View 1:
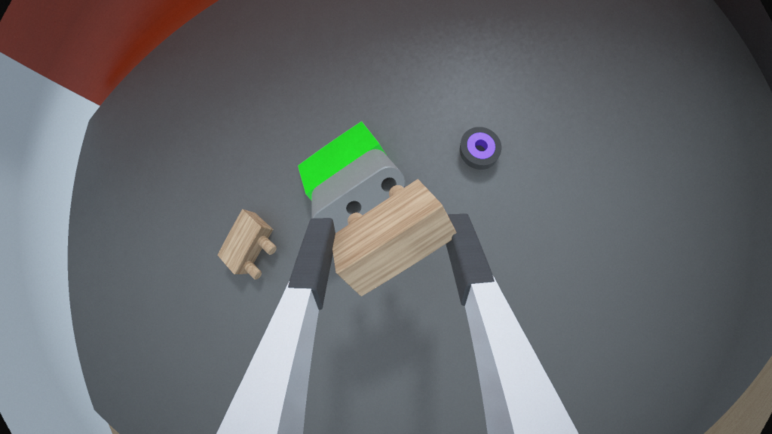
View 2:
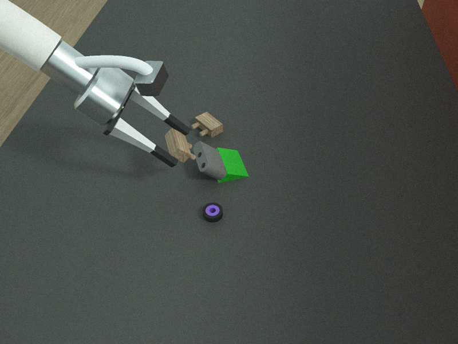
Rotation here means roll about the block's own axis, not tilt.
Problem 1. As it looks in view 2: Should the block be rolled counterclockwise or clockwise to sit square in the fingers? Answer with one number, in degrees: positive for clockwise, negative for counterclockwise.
29
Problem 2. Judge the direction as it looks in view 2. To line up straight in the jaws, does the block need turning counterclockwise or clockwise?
clockwise
